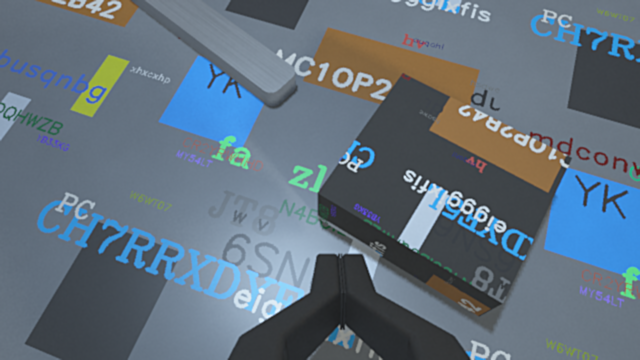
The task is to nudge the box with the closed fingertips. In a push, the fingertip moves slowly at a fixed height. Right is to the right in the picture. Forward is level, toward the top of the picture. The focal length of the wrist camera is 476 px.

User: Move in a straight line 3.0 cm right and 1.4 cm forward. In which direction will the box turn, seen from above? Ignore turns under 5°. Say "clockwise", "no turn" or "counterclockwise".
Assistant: counterclockwise
